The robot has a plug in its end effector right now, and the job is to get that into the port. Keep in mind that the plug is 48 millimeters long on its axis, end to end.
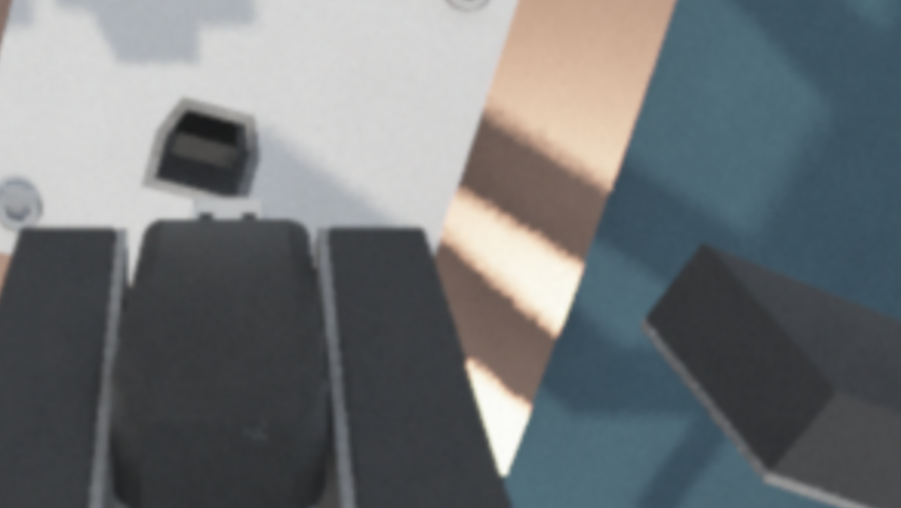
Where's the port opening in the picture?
(205, 153)
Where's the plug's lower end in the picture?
(228, 238)
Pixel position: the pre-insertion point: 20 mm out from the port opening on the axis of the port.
(203, 213)
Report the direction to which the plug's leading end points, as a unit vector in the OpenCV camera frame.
[0.02, -0.33, 0.94]
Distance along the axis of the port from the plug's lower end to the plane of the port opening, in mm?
25 mm
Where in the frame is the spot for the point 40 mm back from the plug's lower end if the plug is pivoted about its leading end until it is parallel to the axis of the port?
(231, 442)
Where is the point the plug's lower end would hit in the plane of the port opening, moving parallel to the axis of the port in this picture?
(227, 159)
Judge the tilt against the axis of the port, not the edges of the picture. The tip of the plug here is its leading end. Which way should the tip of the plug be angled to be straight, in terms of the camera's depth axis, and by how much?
Toward the camera, 2°
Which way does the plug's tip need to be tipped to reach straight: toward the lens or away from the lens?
Toward the lens, by 2°.
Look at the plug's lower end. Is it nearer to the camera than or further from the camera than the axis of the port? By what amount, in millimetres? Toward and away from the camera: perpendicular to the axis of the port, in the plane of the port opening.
further, 1 mm
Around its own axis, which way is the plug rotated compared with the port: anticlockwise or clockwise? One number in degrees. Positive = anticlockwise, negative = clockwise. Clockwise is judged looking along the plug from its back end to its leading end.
15
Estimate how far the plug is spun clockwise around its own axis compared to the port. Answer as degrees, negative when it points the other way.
-15
